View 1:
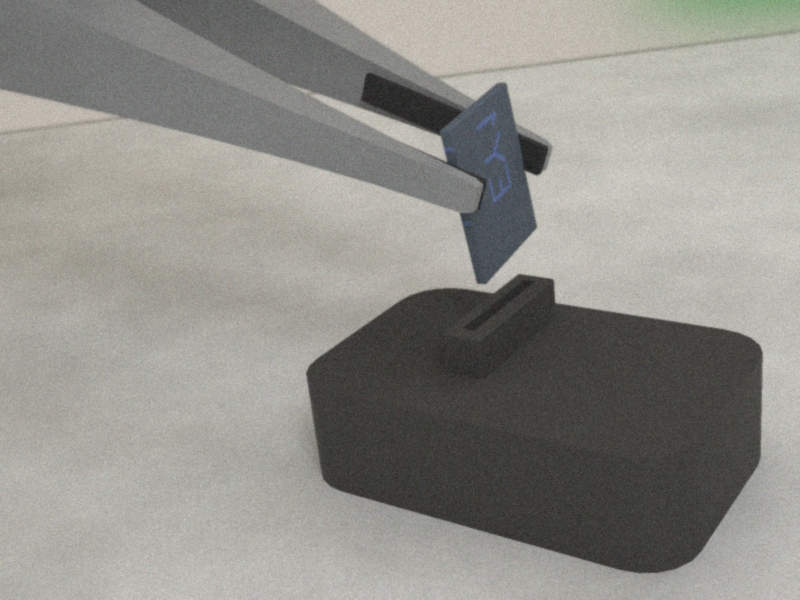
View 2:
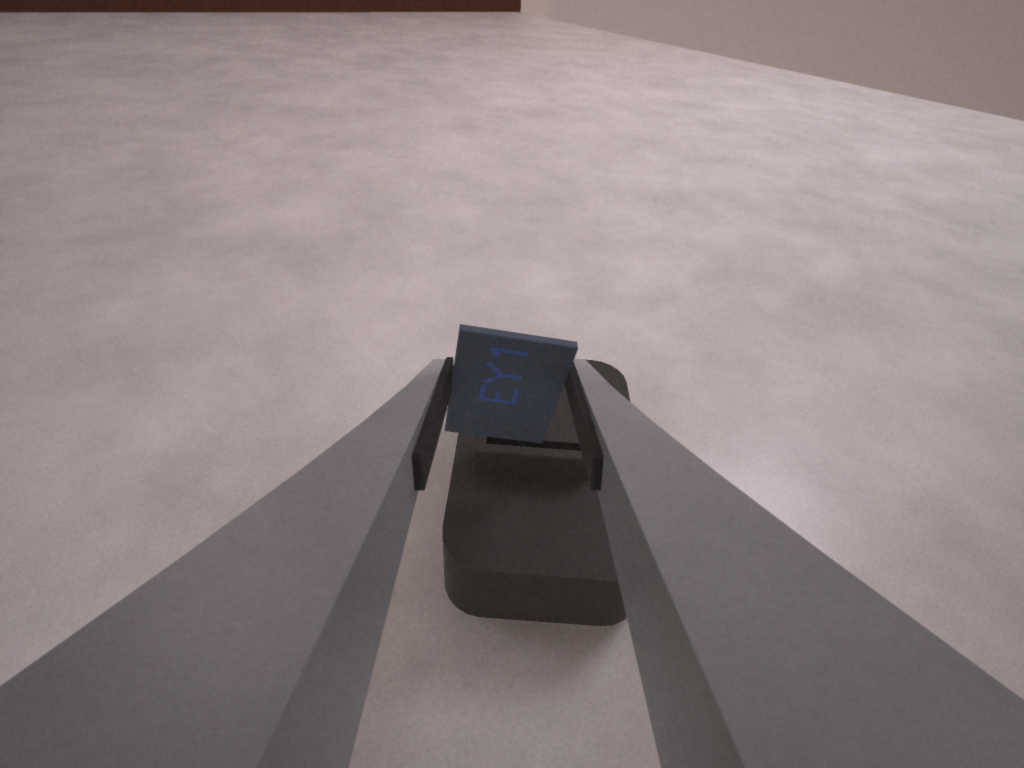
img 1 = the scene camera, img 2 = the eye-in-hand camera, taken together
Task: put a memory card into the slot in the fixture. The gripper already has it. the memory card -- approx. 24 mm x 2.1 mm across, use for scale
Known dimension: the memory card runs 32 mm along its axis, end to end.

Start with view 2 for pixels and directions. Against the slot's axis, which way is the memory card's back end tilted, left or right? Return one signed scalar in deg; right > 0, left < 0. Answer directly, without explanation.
+7
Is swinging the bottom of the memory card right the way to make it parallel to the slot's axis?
Yes
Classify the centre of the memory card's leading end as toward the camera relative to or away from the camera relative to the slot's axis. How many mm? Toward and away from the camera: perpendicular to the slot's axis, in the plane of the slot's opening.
3.7 mm toward
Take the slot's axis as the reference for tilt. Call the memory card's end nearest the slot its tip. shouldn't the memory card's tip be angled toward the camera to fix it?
yes
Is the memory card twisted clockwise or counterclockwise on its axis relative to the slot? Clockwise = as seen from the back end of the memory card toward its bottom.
Counterclockwise
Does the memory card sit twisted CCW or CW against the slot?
It sits twisted 2° CCW.
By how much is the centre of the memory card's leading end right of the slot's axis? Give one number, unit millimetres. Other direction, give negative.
-10.2
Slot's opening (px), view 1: (500,304)
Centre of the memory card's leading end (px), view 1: (508,255)
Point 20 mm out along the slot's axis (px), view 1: (492,206)
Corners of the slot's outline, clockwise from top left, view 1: (462,328), (523,279), (535,281), (474,330)
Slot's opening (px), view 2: (534,443)
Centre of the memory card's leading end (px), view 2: (494,434)
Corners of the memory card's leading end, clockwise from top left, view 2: (445,424), (542,437), (542,443), (444,431)
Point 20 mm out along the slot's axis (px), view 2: (542,384)
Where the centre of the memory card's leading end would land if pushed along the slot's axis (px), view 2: (493,450)
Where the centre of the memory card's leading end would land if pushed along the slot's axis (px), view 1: (510,282)
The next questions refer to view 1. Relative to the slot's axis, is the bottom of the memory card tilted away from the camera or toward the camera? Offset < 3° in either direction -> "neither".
Away
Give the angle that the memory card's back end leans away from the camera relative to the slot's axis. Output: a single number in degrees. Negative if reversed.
-4
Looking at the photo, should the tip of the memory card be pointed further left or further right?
It should be pointed further left.
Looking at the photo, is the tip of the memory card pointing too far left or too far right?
It's pointing too far right.
